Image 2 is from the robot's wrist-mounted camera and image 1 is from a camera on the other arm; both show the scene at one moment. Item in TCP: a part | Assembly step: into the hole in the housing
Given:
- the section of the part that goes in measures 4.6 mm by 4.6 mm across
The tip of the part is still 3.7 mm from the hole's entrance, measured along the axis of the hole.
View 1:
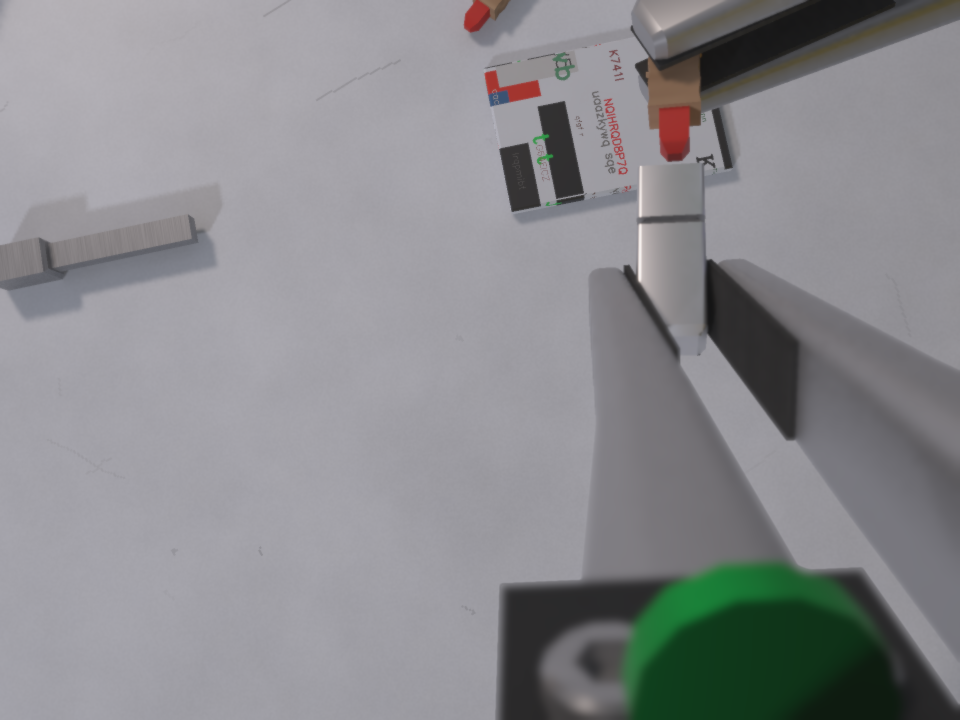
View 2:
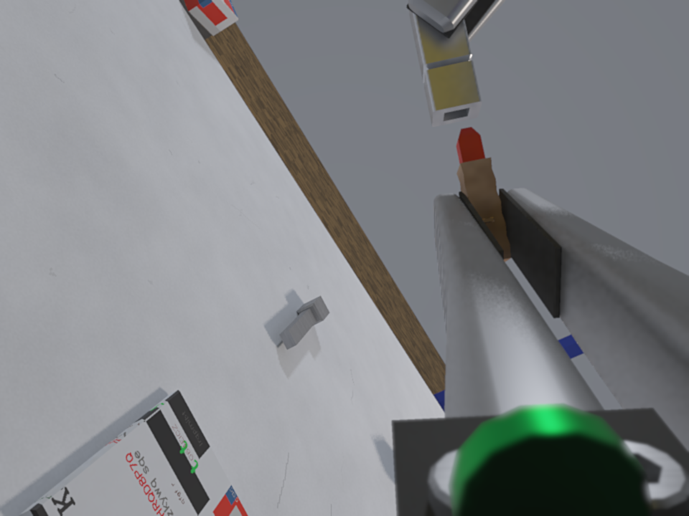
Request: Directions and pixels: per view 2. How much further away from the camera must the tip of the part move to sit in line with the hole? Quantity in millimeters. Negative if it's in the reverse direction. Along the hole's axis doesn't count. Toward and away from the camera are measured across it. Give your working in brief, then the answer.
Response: View 2: leading end at (465, 129), hole at (456, 114)
View 1: leading end at (674, 157), hole at (670, 182)
Let g be the gap along the axis, d the offset away from view 2's camera, and s the offset to the right in view 2
s ≈ 1.3 mm
In view 2 it looks 3.4 mm out along the axis: 0.95 g + 0.31 d = 3.4
In view 1 it looks 0.7 mm across the axis (right is positive): -0.99 d + 0.13 s = 0.7
Solving: g = 3.8 mm, d = -0.5 mm
Answer: +0.5
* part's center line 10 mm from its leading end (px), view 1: (674, 104)
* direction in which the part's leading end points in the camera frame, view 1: [-0.07, 0.93, -0.35]
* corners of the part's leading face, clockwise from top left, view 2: (460, 128), (471, 126), (470, 130), (459, 132)
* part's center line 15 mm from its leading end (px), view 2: (480, 199)
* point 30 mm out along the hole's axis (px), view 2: (485, 254)
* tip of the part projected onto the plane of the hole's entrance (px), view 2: (462, 112)
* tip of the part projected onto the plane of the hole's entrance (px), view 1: (674, 178)

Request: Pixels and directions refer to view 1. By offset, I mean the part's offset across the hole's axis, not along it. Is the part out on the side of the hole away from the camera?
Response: No

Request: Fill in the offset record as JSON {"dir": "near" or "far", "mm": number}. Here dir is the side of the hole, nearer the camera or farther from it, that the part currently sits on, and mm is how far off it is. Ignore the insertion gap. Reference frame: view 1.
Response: {"dir": "near", "mm": 1.2}

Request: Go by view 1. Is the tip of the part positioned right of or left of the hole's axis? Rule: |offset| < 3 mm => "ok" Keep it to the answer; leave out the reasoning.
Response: ok

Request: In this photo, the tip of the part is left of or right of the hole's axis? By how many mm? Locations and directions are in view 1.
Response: 0.7 mm right
